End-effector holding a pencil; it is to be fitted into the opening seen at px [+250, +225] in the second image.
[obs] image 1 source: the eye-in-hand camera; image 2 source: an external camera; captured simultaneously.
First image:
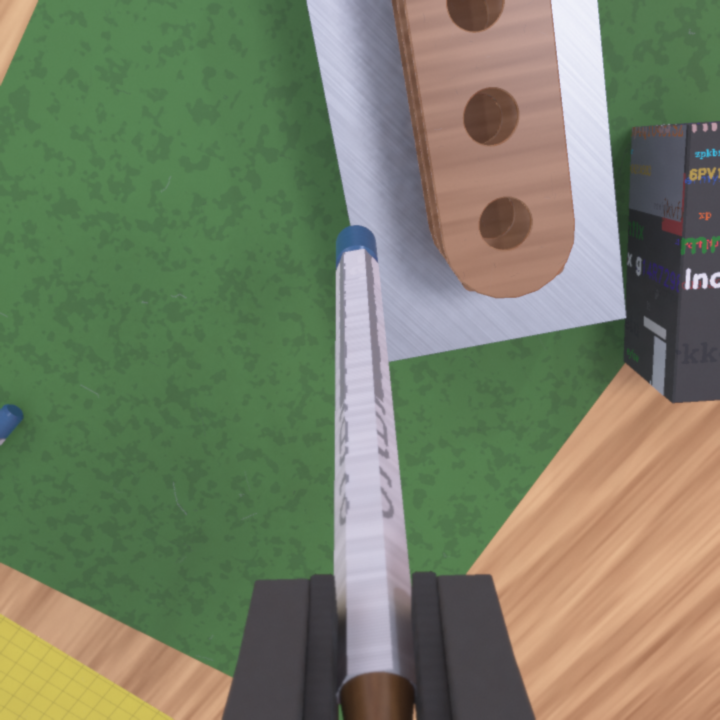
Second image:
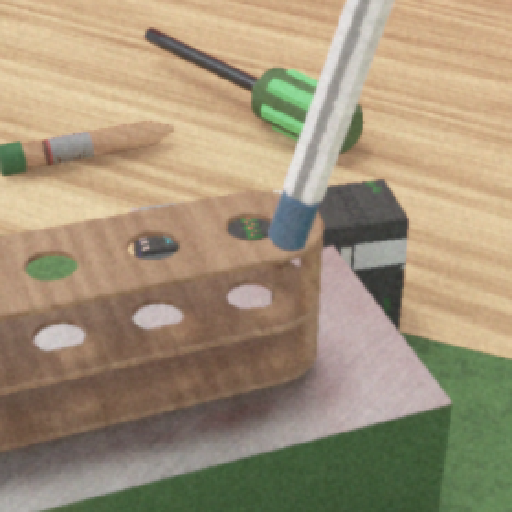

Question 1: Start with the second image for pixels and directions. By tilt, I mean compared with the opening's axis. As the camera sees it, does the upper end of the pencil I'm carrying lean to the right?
Yes

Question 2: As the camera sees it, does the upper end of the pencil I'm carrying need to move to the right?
No

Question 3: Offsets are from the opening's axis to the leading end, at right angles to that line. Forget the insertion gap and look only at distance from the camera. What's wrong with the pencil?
Too close to the camera.

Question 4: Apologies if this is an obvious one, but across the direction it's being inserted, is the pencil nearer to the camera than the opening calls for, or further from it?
nearer

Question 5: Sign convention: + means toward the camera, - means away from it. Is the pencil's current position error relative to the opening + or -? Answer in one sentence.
The error is +.

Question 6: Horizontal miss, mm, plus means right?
7.4 mm

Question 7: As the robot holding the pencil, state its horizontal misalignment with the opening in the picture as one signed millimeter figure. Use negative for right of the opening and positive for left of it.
-7.4 mm

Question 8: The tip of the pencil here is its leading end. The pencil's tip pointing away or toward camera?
toward
